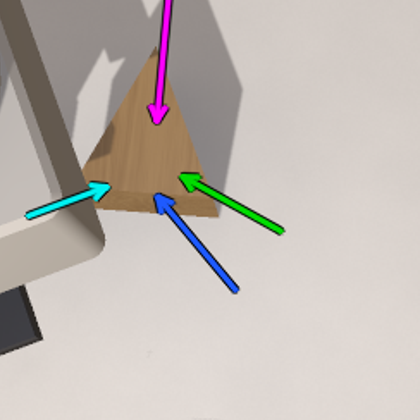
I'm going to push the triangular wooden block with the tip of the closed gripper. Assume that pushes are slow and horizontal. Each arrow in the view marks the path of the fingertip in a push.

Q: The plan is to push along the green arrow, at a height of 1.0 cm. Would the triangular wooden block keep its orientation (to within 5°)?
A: No
